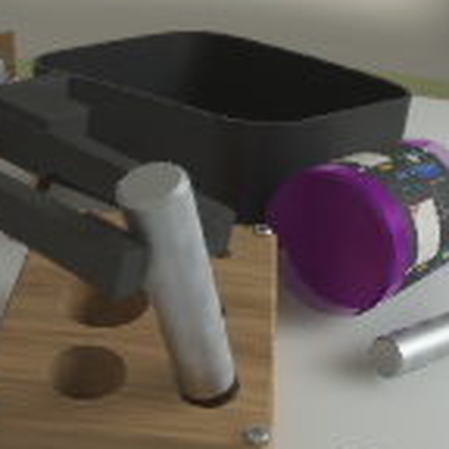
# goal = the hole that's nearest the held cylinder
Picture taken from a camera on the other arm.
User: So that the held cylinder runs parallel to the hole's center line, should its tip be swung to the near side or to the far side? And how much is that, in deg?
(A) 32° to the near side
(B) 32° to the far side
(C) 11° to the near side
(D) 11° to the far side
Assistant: C
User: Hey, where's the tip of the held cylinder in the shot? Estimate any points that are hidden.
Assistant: [206, 378]
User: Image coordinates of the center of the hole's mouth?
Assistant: [205, 384]
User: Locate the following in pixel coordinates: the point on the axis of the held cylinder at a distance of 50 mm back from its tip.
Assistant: [173, 260]
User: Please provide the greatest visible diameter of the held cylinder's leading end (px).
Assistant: 48 px
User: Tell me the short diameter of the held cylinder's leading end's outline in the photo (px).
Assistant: 37 px
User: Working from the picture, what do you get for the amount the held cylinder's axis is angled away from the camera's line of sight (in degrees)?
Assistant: 39°
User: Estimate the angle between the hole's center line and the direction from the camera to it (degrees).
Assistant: 47°
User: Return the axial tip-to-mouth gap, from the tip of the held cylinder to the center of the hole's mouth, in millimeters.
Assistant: 2.3 mm
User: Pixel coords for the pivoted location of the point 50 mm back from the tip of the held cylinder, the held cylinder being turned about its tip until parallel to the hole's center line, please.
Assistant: [222, 240]
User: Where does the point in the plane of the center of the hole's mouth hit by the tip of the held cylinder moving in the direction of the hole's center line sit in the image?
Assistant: [205, 384]
